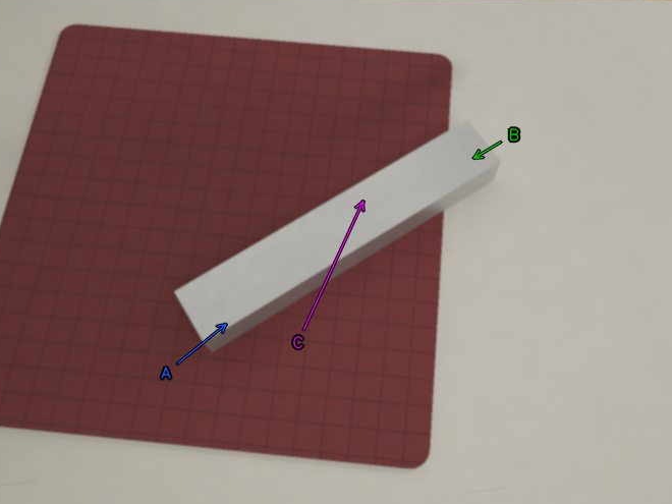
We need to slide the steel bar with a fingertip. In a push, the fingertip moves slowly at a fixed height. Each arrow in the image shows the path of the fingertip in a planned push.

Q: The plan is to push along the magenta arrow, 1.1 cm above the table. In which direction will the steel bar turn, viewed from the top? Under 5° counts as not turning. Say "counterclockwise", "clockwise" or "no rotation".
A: no rotation
